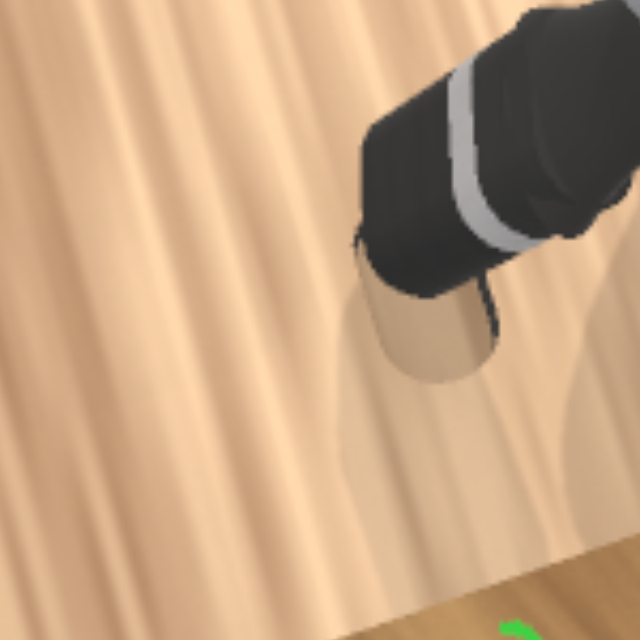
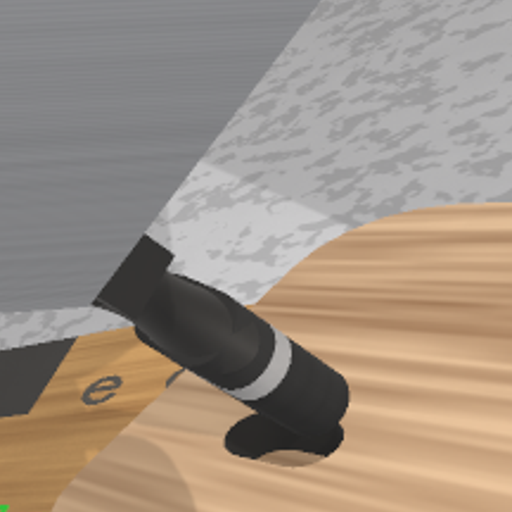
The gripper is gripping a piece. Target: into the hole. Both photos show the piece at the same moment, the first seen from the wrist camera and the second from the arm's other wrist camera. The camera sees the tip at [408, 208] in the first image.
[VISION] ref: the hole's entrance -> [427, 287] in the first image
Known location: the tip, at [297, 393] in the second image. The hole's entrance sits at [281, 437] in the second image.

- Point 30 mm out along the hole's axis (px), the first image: [444, 193]

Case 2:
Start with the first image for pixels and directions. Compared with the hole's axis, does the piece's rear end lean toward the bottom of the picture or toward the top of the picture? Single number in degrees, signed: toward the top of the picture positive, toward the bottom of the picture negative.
10
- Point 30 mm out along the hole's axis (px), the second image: [203, 239]
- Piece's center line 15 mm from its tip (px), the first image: [519, 142]

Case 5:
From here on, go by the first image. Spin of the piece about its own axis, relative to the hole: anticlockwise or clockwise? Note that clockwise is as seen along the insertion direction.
Clockwise

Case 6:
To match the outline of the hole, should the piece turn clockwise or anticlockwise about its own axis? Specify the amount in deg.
15° anticlockwise
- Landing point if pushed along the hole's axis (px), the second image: [315, 442]

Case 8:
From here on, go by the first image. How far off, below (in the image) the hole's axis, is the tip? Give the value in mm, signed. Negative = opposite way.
-4.7

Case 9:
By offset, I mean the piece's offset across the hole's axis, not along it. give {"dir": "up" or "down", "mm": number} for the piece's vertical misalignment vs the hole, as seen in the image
{"dir": "up", "mm": 4.7}
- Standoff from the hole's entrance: 7.8 mm
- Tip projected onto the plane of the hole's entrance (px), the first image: [406, 231]

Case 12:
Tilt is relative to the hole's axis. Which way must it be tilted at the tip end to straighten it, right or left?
right

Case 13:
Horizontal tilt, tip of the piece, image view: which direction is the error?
Left
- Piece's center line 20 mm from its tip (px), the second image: [196, 327]
